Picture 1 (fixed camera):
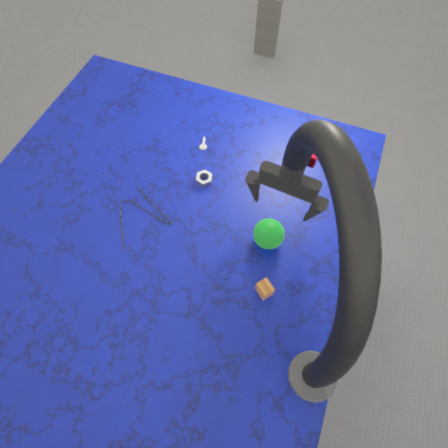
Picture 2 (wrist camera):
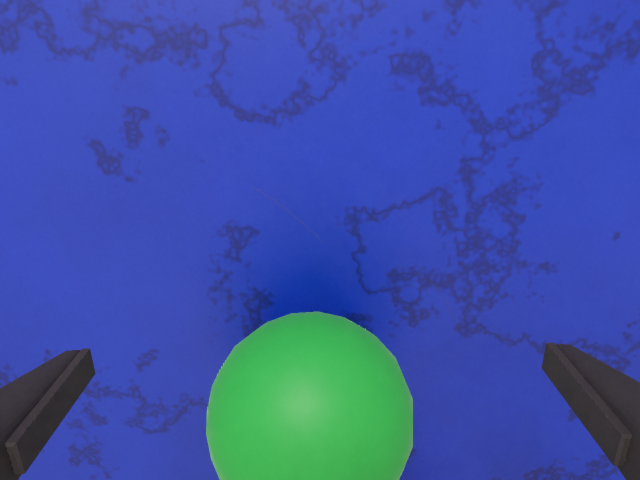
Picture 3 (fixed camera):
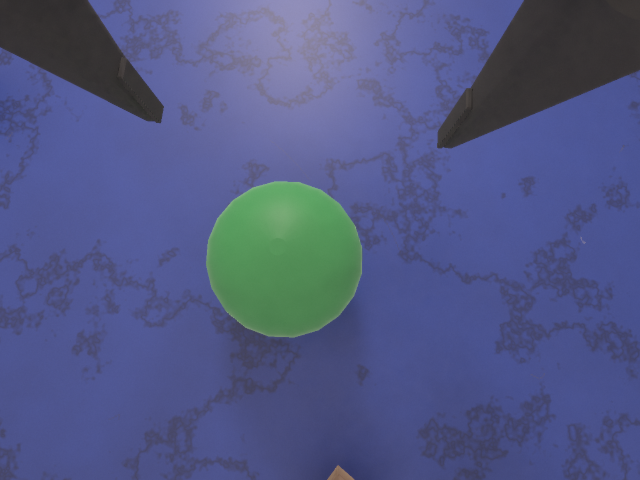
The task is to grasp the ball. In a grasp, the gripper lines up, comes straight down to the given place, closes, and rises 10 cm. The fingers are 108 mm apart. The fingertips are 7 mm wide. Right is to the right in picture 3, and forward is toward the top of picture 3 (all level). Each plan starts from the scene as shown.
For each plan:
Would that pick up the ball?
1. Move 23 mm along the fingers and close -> No.
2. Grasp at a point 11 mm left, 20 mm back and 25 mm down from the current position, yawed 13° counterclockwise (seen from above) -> No.
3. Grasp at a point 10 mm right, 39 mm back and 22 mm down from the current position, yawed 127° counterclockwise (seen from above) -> No.
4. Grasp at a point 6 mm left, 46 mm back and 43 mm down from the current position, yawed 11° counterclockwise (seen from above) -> Yes.
